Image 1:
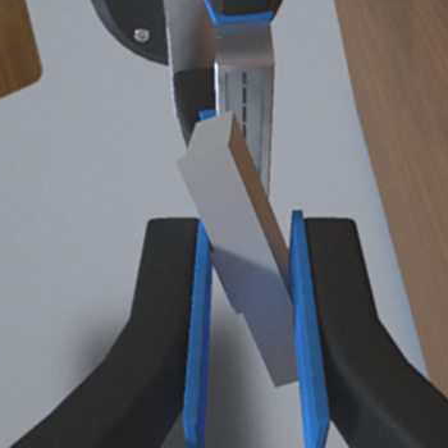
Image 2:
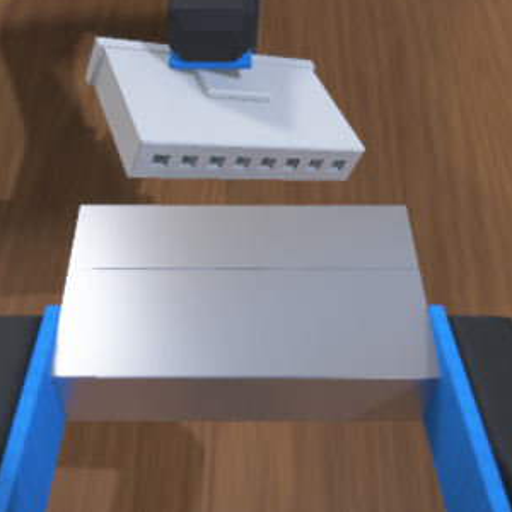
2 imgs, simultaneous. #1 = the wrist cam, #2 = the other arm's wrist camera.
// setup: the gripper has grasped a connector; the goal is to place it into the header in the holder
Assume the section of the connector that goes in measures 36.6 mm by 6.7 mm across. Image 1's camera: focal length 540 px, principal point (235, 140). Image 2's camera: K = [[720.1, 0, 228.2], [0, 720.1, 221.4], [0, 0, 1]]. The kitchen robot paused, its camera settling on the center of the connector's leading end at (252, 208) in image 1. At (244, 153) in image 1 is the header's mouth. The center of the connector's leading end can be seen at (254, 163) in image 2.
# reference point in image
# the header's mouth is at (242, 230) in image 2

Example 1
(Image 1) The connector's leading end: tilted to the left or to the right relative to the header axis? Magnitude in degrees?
right, 1 degree
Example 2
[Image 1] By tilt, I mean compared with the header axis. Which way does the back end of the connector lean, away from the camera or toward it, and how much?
Toward the camera, 20 degrees.
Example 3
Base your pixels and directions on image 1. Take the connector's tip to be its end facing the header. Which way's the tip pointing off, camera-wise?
Away from the camera.
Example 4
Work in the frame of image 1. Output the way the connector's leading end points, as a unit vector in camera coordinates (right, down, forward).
[0.03, -0.30, 0.96]
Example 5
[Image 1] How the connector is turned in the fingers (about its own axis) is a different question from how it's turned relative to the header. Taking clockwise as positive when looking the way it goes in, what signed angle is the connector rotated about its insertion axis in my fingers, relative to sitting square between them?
-21°
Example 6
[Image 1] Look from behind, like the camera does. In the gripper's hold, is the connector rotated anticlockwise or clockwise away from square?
It's rotated anticlockwise by 21 degrees.
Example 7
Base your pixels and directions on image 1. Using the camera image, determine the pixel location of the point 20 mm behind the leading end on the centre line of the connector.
(253, 265)
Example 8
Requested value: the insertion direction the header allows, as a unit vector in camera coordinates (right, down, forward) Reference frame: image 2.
[0.00, 0.76, -0.65]
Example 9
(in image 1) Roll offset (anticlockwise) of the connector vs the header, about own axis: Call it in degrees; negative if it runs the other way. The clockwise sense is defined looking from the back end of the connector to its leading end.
21
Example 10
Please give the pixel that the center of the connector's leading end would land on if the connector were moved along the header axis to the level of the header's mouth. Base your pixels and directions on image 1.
(251, 161)
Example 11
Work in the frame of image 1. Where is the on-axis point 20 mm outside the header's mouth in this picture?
(245, 227)
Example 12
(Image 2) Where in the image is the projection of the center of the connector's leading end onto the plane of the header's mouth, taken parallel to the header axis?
(256, 236)
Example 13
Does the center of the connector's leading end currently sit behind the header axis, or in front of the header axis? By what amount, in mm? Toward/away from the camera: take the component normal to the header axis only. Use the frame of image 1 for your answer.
behind, 2 mm
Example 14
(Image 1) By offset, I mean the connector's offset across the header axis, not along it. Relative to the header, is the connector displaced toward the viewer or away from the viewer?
Away from the viewer
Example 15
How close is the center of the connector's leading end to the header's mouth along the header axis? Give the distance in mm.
13 mm
